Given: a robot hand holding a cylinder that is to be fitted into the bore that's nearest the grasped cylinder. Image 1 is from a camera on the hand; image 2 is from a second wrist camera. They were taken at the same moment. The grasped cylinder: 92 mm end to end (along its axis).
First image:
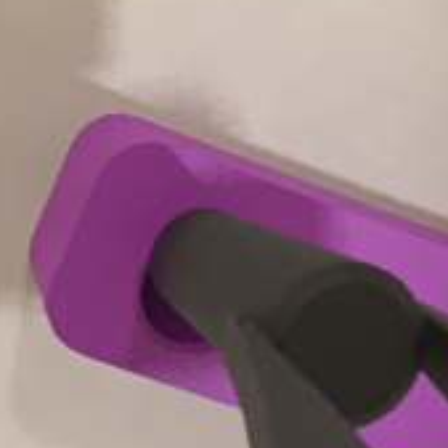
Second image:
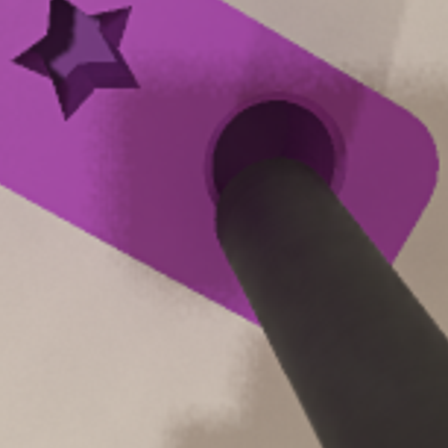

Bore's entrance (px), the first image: [196, 294]
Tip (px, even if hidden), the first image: [200, 259]
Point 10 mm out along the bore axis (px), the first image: [208, 309]
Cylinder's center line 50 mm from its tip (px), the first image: [263, 298]
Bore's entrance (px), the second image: [276, 165]
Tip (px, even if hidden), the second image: [271, 212]
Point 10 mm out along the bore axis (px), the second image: [290, 177]
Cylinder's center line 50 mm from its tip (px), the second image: [360, 352]
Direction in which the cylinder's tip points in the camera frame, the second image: [-0.03, -0.20, 0.98]
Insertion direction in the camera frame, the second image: [-0.01, -0.06, 1.00]
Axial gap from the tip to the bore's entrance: 0.0023 m
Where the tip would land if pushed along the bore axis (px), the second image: [268, 208]
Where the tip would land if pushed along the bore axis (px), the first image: [198, 256]

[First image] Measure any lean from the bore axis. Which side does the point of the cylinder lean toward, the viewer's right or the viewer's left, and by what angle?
The viewer's right, 2°

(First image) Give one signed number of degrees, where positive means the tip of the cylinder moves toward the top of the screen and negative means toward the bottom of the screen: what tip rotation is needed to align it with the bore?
8

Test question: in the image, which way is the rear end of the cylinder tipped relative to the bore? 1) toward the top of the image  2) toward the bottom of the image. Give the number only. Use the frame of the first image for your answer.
1

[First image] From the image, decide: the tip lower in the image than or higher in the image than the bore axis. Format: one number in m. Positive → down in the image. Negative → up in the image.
-0.0070

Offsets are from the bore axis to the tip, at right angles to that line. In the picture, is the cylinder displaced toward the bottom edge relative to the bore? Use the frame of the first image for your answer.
No
